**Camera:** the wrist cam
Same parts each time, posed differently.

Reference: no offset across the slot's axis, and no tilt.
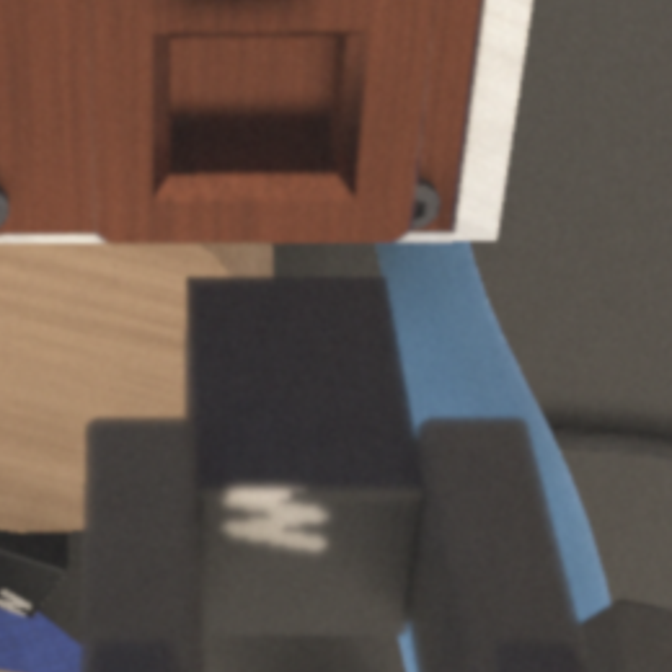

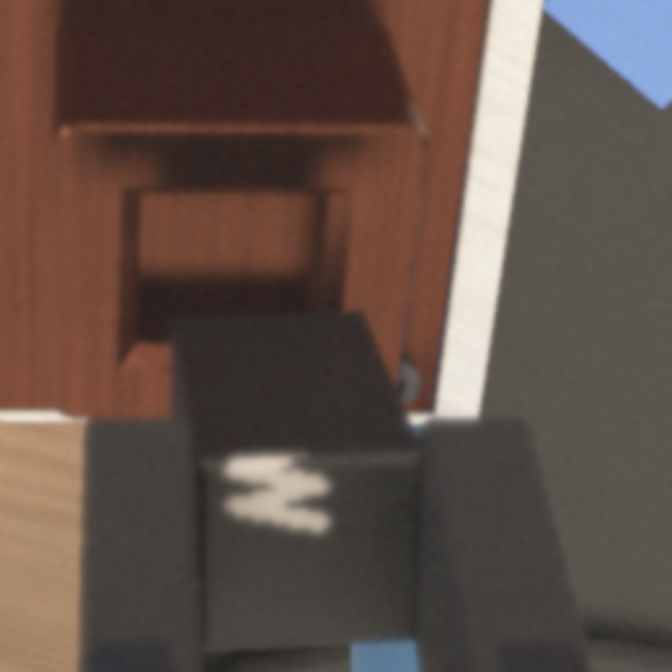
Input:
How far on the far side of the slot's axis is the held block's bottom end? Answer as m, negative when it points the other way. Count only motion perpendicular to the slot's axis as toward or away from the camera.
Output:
0.0020
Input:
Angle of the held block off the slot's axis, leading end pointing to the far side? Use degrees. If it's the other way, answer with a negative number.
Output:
9.8
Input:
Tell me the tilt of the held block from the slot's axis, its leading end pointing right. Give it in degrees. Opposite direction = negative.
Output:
-3.7
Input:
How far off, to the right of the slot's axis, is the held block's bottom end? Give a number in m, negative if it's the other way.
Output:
0.0012
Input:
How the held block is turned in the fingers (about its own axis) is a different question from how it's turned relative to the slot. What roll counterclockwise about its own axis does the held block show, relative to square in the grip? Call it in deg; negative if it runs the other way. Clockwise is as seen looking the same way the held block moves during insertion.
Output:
0.5

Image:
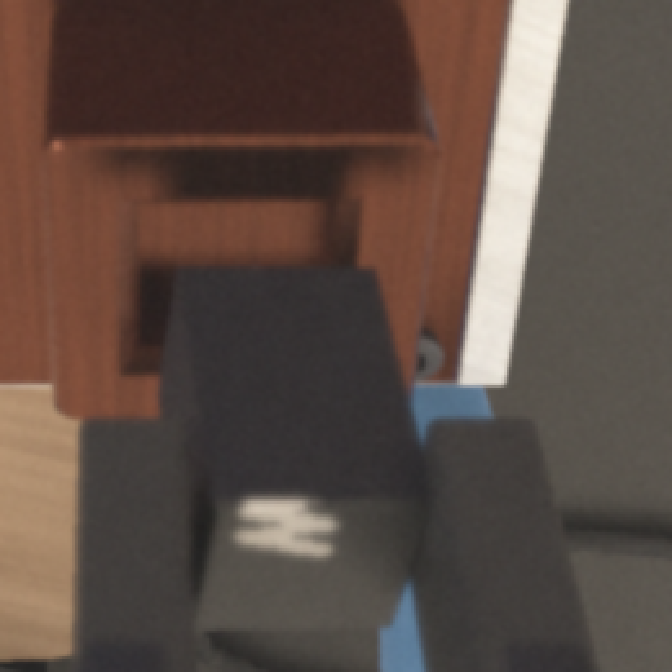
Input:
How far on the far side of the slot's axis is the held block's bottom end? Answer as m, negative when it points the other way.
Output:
-0.0018
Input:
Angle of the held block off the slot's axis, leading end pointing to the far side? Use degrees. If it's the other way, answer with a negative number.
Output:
-6.2
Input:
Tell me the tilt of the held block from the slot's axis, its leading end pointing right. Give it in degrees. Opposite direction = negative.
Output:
-4.0
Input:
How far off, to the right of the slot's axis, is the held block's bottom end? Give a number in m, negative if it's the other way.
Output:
0.0017
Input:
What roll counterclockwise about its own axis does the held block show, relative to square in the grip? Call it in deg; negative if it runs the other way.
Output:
-5.9
